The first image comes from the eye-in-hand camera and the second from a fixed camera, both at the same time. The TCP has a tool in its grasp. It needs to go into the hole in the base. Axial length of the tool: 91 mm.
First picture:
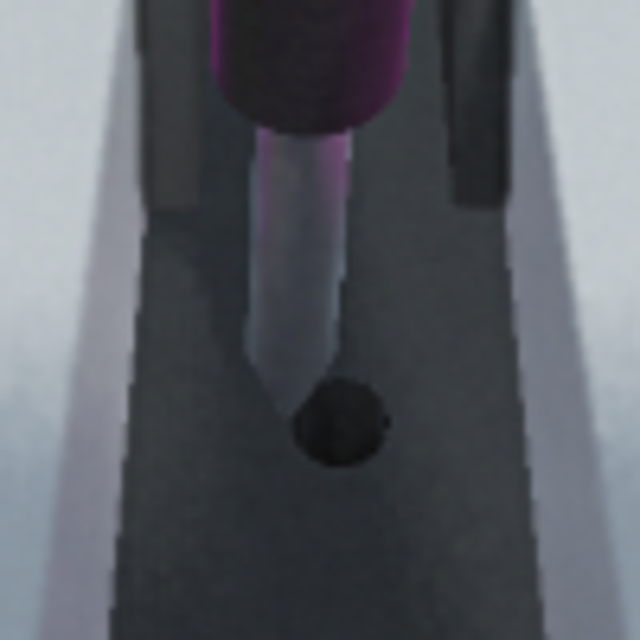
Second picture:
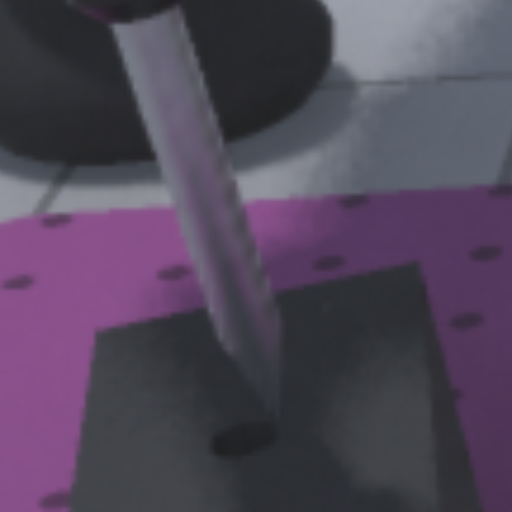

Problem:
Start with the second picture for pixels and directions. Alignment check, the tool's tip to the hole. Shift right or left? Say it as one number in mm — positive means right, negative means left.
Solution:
-3

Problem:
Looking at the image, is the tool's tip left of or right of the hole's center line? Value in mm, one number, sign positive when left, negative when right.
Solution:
-3

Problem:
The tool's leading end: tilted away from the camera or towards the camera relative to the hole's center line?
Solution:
Towards

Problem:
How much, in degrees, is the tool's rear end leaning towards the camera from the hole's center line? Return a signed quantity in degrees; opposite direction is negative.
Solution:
-2.8

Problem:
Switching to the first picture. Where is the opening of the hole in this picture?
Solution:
(339, 422)

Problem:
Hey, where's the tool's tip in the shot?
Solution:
(286, 414)

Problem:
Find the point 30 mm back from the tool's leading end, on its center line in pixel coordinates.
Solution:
(305, 115)

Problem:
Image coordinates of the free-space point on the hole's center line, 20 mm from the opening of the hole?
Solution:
(341, 219)

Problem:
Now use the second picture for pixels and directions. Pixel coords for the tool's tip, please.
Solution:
(278, 416)

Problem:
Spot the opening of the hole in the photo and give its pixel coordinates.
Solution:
(244, 439)

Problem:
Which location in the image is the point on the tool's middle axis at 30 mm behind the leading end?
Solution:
(157, 51)

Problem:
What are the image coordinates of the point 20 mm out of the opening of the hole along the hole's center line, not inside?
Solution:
(173, 205)

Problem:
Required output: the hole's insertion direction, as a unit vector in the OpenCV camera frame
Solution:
[0.17, 0.82, 0.55]

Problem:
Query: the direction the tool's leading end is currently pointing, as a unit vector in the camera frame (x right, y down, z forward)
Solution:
[0.21, 0.83, 0.51]

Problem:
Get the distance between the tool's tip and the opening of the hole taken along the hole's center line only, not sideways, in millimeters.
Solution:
1 mm

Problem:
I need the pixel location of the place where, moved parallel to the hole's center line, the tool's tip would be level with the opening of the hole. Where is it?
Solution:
(282, 430)

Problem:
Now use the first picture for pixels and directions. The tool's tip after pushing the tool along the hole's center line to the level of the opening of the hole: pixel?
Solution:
(287, 426)

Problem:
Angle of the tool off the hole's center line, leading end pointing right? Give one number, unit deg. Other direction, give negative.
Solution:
-2.2

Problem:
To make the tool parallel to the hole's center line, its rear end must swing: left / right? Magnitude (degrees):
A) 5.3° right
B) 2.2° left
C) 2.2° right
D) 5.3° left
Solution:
B
